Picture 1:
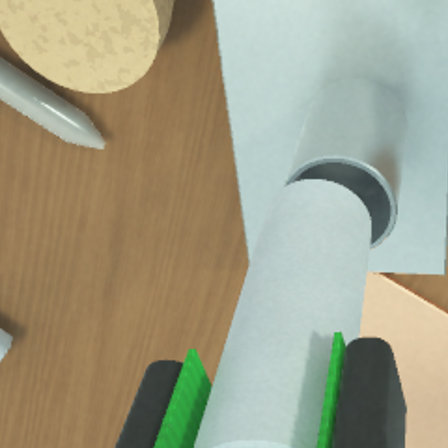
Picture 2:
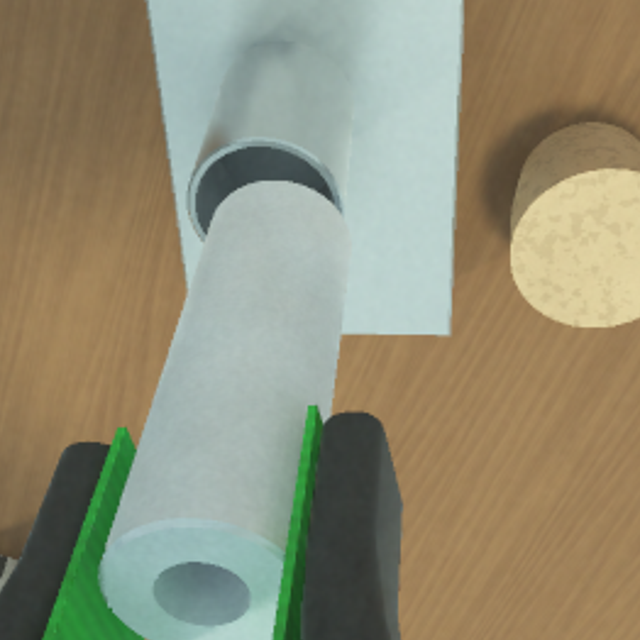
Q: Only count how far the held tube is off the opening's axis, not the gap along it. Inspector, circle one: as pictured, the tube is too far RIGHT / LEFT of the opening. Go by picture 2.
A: Right
